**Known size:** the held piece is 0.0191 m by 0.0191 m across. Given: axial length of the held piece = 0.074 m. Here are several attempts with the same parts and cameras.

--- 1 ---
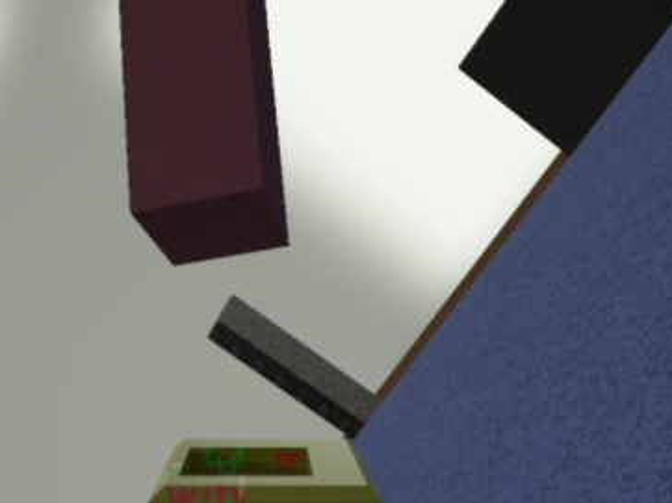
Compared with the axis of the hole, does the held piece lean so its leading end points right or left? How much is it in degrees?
Right, 3.8 deg
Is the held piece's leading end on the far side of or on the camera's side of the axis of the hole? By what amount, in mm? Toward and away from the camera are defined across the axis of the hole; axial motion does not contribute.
Far side, 0.4 mm
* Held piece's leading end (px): [214, 230]
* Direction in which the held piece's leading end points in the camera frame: [0.08, 0.97, -0.21]

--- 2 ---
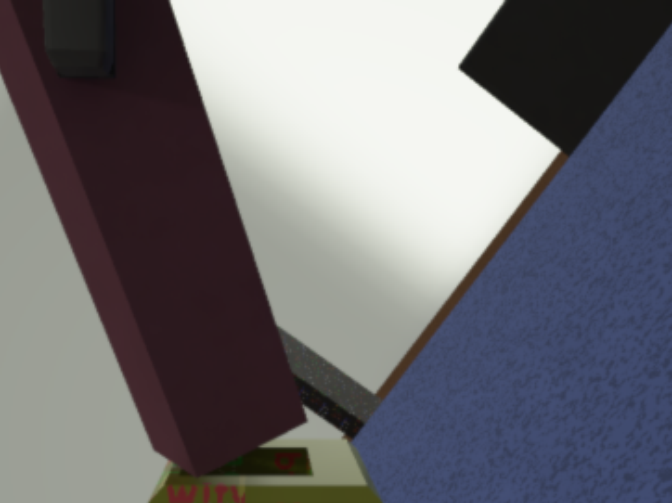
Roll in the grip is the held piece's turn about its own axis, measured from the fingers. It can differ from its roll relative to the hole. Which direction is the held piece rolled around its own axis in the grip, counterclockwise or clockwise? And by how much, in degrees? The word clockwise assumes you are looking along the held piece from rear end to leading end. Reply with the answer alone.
Counterclockwise, 24.1 deg
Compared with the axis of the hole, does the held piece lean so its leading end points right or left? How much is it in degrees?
Right, 18.4 deg
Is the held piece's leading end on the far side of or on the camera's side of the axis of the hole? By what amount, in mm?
Camera's side, 0.1 mm
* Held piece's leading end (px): [227, 436]
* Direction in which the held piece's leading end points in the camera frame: [0.31, 0.88, 0.36]

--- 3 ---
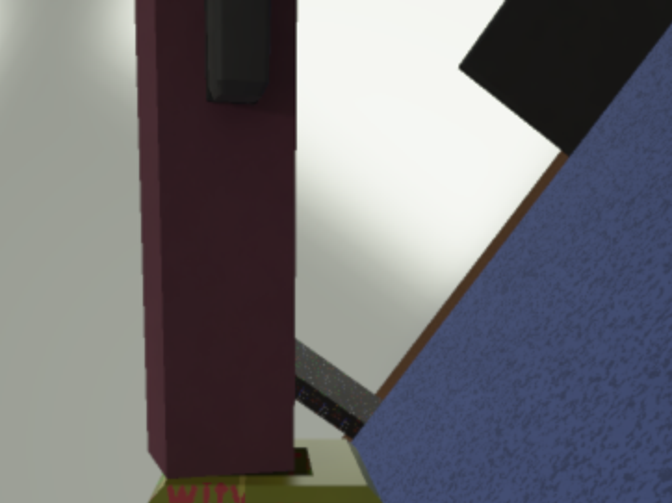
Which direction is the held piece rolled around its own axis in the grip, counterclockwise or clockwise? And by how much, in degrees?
0.0 deg
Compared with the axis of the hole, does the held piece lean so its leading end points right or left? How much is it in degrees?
0.0 deg
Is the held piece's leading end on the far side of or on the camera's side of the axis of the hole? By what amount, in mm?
Camera's side, 0.1 mm
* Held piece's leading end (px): [217, 460]
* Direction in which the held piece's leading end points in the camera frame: [0.00, 0.98, 0.21]

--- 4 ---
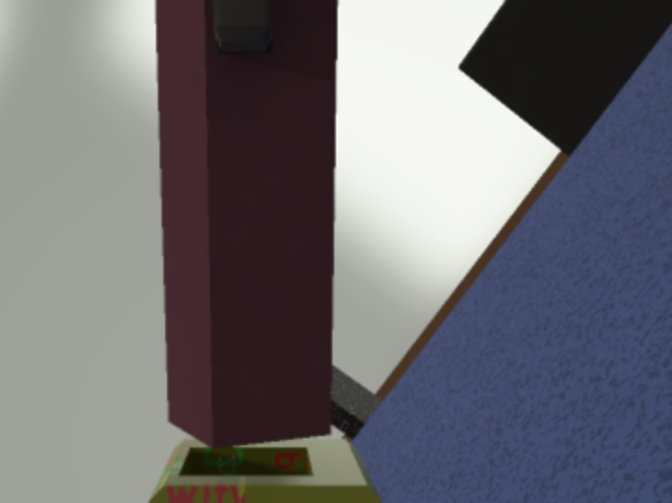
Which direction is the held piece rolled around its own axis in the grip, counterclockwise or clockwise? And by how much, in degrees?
Counterclockwise, 25.4 deg
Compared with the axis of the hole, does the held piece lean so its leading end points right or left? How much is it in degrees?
Right, 0.2 deg
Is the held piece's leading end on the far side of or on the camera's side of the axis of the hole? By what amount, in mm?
0.0 mm
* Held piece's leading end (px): [246, 428]
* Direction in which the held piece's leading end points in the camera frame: [0.00, 0.97, 0.25]

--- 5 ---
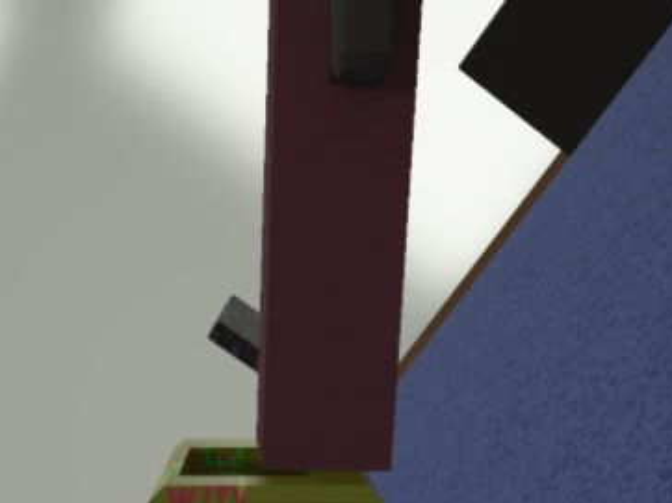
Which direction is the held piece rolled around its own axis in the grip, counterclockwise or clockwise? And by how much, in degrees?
Clockwise, 2.3 deg
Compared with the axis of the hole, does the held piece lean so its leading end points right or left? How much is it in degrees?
Left, 1.8 deg
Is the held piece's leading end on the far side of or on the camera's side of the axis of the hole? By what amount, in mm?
Far side, 1.6 mm
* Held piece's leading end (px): [319, 454]
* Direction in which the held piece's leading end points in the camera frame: [-0.03, 0.97, 0.24]

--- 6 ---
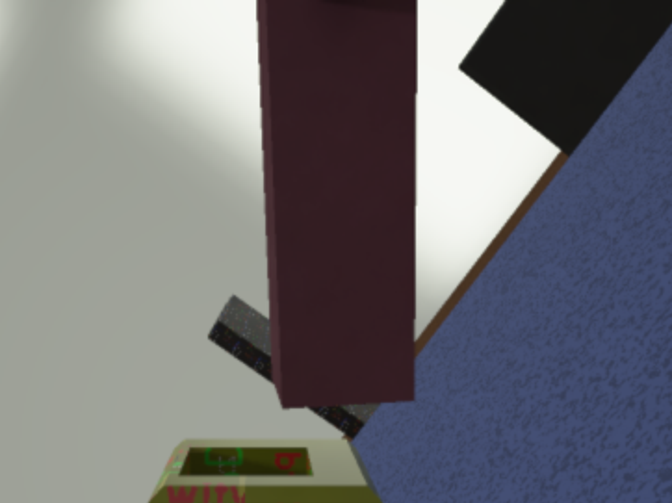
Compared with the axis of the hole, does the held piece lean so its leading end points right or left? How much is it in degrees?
Right, 2.4 deg
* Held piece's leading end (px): [338, 389]
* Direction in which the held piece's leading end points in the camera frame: [0.04, 0.95, 0.30]
